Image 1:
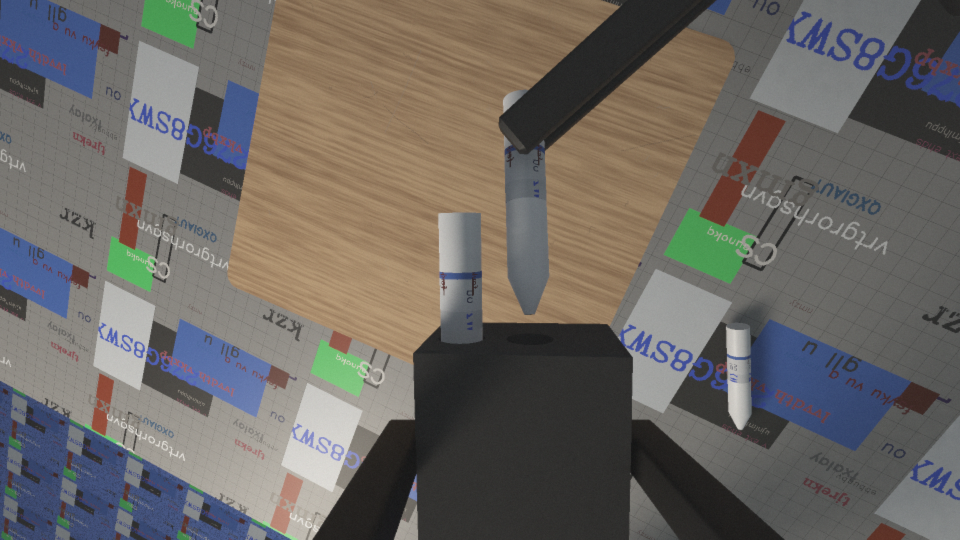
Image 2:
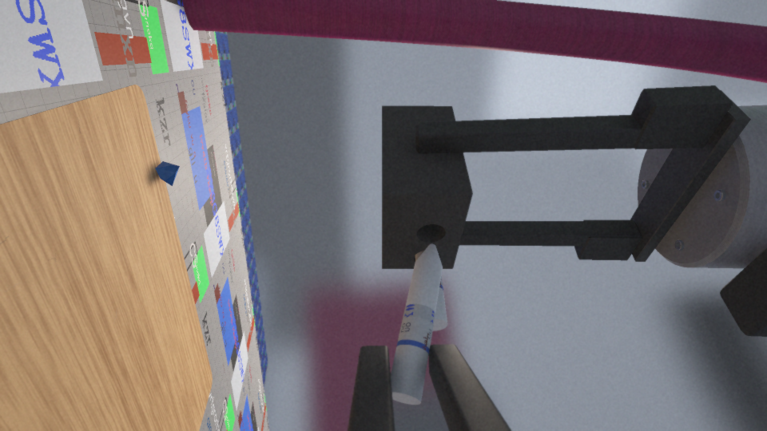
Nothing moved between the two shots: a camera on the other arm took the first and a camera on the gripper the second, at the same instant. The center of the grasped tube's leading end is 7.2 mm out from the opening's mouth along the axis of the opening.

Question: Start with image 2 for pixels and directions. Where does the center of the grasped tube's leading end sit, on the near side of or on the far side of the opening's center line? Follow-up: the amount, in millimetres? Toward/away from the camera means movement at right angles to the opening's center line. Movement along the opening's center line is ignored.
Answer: Far side, 0.1 mm

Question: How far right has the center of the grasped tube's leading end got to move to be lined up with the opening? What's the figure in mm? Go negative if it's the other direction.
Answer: 0.0

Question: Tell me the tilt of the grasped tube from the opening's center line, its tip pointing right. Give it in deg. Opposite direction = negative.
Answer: 14
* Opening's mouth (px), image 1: (529, 339)
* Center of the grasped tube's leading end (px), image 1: (529, 314)
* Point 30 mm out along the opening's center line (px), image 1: (529, 236)
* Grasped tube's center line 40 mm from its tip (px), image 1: (525, 182)
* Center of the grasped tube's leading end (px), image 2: (432, 245)
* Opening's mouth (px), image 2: (431, 233)
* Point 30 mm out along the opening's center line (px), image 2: (437, 289)
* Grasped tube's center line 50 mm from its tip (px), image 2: (412, 351)
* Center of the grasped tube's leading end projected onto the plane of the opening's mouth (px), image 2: (431, 233)
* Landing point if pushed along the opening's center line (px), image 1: (529, 338)

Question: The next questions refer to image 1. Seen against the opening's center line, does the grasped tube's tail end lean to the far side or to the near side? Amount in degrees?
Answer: Far side, 14 deg

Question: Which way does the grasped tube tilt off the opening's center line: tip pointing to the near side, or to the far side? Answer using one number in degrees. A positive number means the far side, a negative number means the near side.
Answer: -14
